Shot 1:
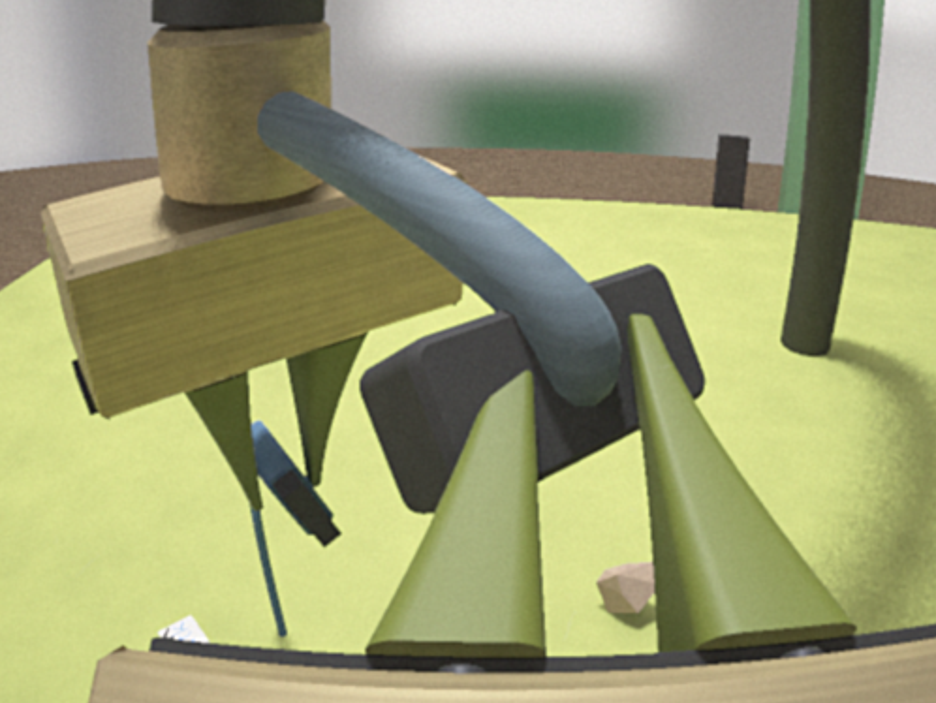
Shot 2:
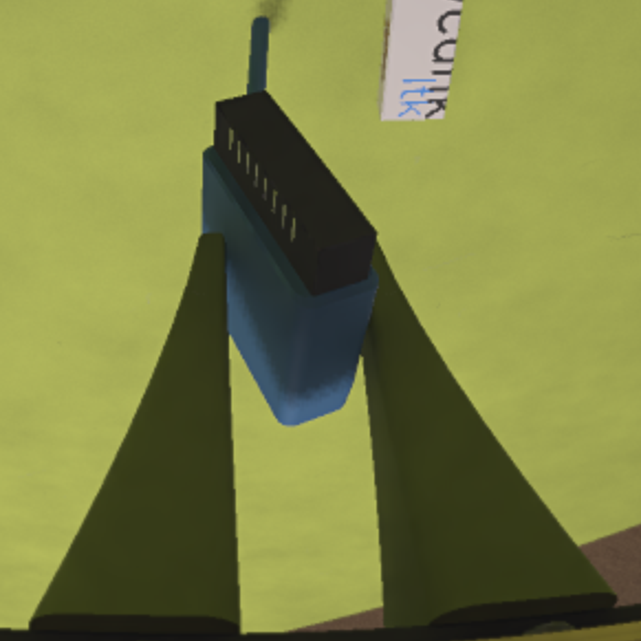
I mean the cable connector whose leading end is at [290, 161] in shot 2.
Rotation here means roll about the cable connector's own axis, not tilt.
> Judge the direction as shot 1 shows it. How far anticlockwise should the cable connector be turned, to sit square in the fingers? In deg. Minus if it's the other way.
-22
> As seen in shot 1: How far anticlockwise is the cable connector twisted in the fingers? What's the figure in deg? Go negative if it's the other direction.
22
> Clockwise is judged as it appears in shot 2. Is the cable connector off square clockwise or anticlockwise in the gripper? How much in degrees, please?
22° anticlockwise
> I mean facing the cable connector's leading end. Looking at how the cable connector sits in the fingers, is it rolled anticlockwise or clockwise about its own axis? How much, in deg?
22° anticlockwise
